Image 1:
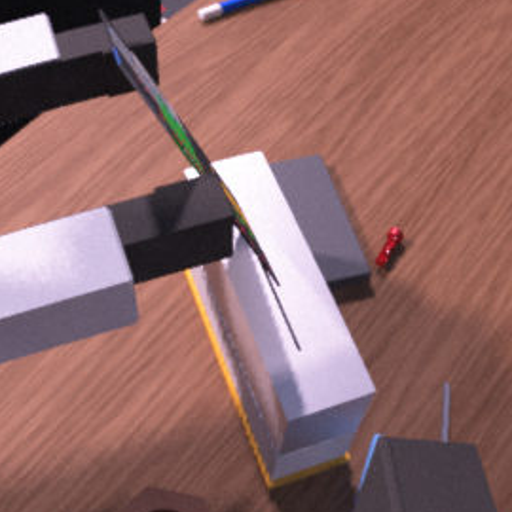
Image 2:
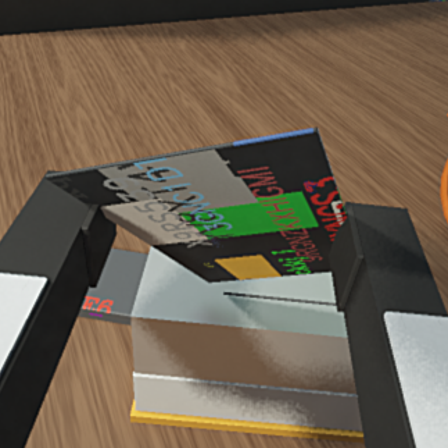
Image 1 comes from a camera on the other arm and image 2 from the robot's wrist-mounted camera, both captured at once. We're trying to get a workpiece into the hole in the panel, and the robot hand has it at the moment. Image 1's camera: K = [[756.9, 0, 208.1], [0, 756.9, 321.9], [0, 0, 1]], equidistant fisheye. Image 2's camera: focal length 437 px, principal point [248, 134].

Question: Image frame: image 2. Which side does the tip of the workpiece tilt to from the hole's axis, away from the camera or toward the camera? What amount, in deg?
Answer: Away, 30°
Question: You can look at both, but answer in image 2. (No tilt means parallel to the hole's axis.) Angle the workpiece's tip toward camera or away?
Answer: toward
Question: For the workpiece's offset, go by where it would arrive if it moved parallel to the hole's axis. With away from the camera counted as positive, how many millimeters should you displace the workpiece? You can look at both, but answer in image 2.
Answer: 5.2 mm
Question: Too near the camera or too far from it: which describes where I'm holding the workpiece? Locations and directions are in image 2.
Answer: Too near the camera.
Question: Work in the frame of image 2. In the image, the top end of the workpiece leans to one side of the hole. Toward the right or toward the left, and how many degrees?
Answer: Toward the left, 16°
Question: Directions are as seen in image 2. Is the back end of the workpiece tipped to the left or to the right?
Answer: left
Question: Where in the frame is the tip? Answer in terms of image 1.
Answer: [256, 240]
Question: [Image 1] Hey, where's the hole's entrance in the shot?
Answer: [270, 283]
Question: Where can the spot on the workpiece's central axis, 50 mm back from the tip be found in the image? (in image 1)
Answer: [177, 128]
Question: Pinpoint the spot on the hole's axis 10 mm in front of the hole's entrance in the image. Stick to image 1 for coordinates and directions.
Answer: [272, 268]
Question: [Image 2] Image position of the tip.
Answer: [283, 275]
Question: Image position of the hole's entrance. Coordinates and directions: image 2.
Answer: [297, 300]
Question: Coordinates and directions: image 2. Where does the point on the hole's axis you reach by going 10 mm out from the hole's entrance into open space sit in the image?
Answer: [301, 283]
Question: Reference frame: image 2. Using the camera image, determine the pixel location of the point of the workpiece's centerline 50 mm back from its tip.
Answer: [234, 223]
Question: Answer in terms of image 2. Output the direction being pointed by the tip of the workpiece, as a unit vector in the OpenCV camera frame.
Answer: [0.30, 0.51, 0.80]
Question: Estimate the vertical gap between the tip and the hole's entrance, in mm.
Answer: 17.2 mm
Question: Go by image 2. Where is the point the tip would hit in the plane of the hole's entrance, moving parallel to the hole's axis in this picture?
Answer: [275, 306]
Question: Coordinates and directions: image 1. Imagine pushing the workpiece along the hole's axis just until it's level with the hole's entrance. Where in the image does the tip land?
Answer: [253, 267]
